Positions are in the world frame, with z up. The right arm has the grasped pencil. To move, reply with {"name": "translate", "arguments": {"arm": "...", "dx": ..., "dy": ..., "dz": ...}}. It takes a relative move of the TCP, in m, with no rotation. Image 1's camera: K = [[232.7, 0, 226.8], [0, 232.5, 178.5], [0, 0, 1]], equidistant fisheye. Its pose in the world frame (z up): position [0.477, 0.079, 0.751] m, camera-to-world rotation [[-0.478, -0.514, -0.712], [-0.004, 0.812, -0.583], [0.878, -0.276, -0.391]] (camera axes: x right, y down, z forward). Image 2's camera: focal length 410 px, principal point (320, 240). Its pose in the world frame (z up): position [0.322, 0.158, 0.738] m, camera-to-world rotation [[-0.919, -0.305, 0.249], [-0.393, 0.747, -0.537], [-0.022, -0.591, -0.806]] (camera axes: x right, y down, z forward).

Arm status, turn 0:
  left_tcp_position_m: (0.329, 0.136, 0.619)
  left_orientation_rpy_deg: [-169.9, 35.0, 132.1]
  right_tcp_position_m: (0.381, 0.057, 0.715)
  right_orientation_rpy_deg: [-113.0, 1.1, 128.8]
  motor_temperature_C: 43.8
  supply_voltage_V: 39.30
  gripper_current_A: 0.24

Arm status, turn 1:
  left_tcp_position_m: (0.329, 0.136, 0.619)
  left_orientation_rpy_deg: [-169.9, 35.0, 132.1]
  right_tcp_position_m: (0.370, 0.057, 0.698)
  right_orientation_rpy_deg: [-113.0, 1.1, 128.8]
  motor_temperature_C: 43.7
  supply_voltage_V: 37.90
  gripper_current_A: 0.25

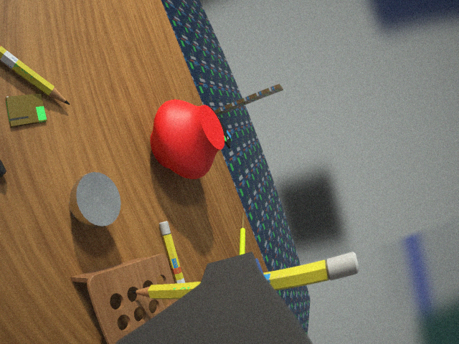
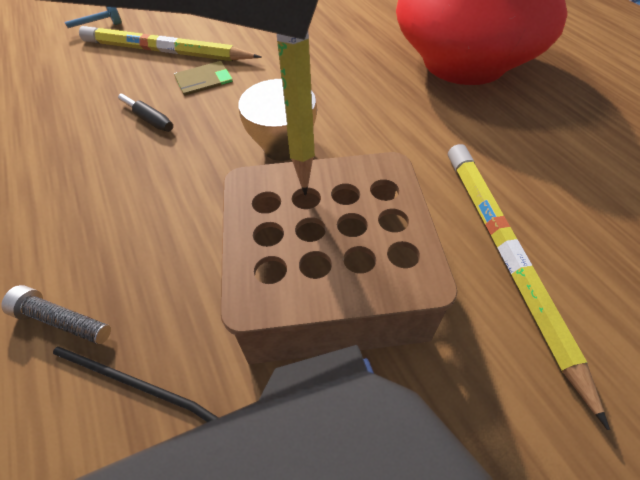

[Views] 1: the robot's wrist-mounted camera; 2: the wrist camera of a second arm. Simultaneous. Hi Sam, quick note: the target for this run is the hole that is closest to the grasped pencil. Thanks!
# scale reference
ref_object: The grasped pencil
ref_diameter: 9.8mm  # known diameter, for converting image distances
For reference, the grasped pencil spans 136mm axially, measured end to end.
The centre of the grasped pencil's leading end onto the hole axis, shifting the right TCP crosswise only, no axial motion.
{"name": "translate", "arguments": {"arm": "right", "dx": -0.001, "dy": 0.001, "dz": 0.000}}
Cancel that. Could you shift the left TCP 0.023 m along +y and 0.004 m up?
{"name": "translate", "arguments": {"arm": "left", "dx": 0.000, "dy": 0.023, "dz": 0.004}}
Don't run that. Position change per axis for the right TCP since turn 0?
(-0.011, 0.000, -0.017)
